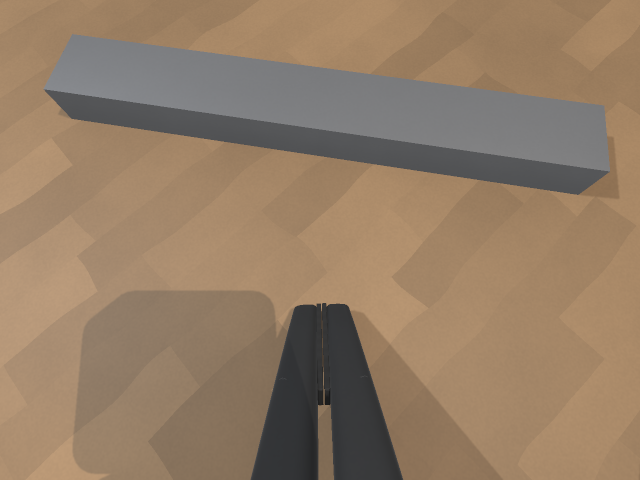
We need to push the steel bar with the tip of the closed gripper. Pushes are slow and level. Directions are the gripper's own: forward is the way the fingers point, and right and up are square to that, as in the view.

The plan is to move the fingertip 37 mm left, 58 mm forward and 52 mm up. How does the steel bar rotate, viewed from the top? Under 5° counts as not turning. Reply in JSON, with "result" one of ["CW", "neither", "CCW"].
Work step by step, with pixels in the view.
The push goes from (321, 310) to (209, 87).
In the view, it goes mostly up.
The center of mass is at (319, 112). Projected to the push's height, it's at (319, 118).
The push's line passes left of the center of mass.
Pushing up, left of the center of mass, turns it clockwise.
Answer: {"result": "CW"}
